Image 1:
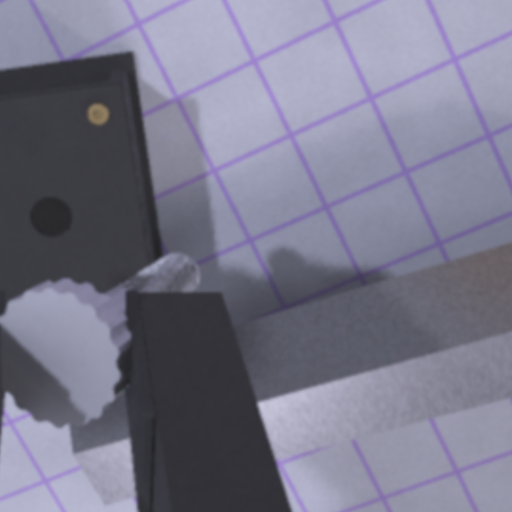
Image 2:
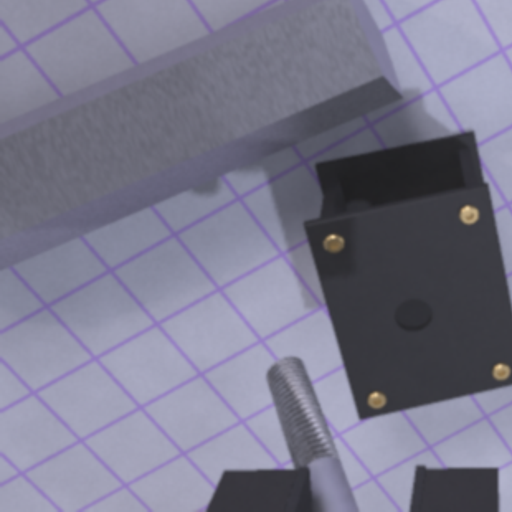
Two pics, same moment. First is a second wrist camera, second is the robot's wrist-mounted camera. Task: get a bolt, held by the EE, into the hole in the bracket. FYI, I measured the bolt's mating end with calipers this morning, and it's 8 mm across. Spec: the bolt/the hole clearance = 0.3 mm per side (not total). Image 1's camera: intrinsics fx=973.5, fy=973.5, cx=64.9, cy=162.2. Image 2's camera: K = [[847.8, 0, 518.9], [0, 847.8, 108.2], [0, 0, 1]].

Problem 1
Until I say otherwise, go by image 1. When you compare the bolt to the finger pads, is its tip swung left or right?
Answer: Right

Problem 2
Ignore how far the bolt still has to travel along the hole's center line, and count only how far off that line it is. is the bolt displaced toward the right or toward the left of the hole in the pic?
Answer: toward the right

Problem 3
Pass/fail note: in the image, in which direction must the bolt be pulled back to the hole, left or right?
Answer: Left

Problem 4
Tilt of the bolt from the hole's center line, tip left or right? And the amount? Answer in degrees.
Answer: 20° right

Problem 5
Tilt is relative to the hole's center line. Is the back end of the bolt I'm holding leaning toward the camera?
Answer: Yes.

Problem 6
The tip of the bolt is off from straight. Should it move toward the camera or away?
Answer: toward

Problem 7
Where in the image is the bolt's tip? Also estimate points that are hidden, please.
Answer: [179, 274]

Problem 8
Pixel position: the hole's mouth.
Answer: [51, 217]

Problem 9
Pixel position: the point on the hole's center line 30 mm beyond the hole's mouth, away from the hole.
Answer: [26, 276]

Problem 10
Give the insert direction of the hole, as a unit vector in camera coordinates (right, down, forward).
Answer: [0.13, -0.29, 0.95]

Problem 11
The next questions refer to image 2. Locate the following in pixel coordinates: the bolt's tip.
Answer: [285, 370]

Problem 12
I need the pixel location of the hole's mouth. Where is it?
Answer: [413, 315]

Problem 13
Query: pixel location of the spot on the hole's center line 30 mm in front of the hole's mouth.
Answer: [418, 401]

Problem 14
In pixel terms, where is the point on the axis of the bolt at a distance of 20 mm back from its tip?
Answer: [310, 444]

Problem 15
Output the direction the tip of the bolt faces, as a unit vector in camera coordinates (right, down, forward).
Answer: [-0.45, -0.44, 0.78]

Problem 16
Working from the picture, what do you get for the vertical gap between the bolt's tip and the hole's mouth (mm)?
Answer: 20

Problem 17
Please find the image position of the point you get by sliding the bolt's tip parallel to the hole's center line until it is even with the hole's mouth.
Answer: [295, 315]

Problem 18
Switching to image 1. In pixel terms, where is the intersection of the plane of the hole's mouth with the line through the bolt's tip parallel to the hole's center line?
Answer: [181, 234]

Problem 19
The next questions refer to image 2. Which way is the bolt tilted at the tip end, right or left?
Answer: Left

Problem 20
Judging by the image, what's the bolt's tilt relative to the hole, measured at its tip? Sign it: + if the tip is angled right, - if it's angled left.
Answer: -19°

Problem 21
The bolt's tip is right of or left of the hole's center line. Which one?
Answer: Left
